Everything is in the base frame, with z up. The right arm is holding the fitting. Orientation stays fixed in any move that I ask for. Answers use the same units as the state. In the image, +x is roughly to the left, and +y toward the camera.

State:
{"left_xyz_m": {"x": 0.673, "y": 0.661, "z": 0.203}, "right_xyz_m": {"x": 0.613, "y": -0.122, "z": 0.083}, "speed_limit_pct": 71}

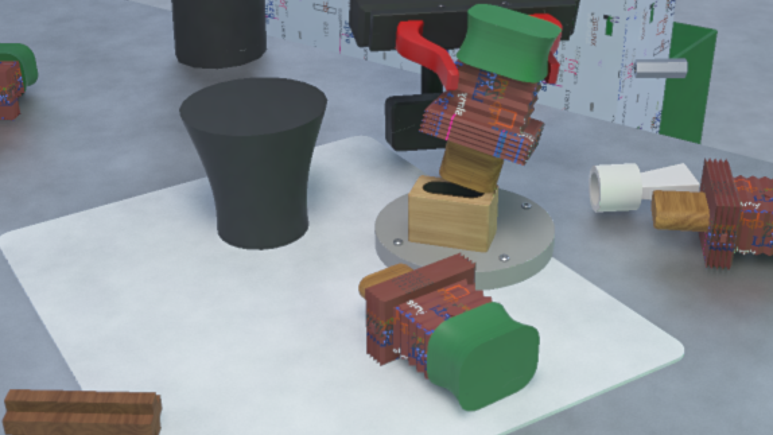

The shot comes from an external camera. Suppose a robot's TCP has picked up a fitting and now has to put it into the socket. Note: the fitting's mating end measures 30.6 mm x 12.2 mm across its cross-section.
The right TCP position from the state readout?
{"x": 0.613, "y": -0.122, "z": 0.083}
